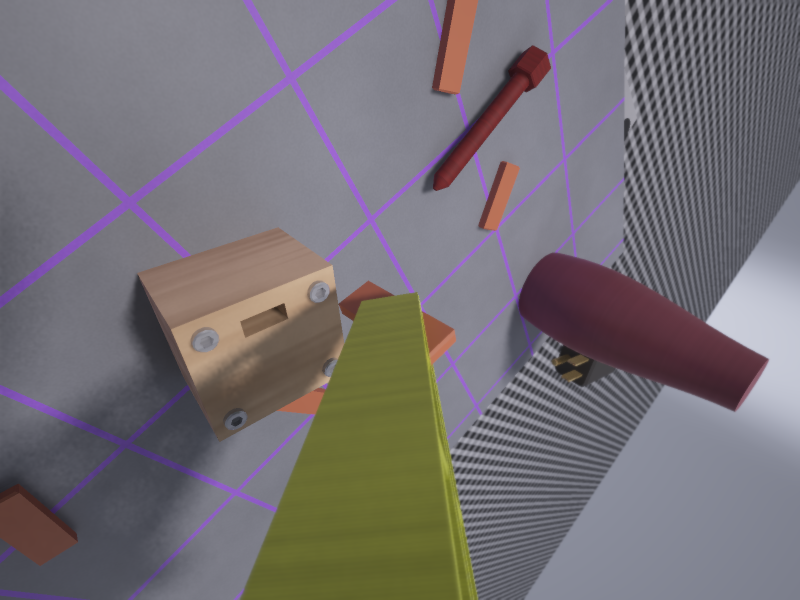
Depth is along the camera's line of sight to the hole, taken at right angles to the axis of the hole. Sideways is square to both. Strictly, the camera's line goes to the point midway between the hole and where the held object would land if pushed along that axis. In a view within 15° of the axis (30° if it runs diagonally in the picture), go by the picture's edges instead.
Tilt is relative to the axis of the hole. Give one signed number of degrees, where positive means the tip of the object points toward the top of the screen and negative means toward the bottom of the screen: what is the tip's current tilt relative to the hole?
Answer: -4
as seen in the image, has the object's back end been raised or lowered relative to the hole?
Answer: it's been raised.
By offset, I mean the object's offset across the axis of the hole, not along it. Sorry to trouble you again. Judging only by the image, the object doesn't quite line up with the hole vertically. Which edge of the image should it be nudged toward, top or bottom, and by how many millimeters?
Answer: Bottom, 19.0 mm
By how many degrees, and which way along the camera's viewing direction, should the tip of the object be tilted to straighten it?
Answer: 4° away from the camera
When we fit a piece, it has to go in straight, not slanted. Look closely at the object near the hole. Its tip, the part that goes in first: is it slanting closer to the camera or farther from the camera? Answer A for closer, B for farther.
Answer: A
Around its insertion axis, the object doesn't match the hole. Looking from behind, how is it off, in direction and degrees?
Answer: Counter-clockwise by 12°
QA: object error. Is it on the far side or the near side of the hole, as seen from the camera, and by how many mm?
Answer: Far side, 8.4 mm
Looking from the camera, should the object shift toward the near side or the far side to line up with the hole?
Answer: Near side
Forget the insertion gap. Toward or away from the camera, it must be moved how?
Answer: Toward the camera
